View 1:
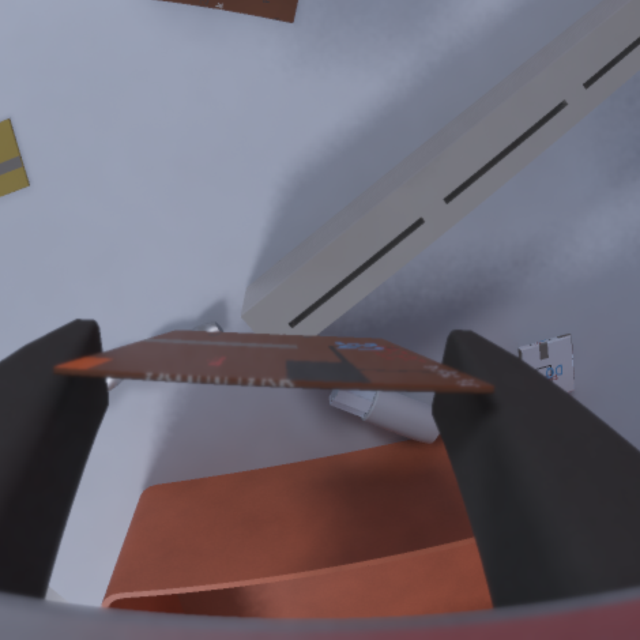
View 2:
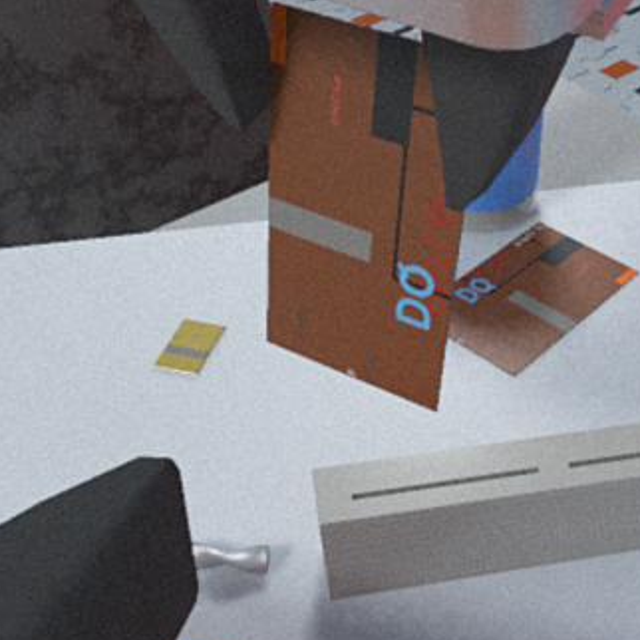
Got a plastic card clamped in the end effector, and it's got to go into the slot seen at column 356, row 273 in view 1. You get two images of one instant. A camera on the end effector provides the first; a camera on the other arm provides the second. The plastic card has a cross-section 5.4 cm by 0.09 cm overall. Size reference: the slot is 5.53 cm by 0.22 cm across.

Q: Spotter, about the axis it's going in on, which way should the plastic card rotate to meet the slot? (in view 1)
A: Counterclockwise
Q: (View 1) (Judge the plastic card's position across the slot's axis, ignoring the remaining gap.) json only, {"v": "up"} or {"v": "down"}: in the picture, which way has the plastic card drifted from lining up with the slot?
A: {"v": "down"}
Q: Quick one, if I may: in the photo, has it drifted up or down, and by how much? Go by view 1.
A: Down, 8 mm
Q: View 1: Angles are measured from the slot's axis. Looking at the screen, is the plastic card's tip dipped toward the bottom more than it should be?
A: Yes
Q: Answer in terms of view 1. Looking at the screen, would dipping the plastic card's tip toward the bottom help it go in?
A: No
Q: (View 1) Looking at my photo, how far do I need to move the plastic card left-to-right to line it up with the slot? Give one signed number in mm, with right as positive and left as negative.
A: +25 mm
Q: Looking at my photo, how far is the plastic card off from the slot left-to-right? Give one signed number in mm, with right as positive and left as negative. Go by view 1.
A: -25 mm
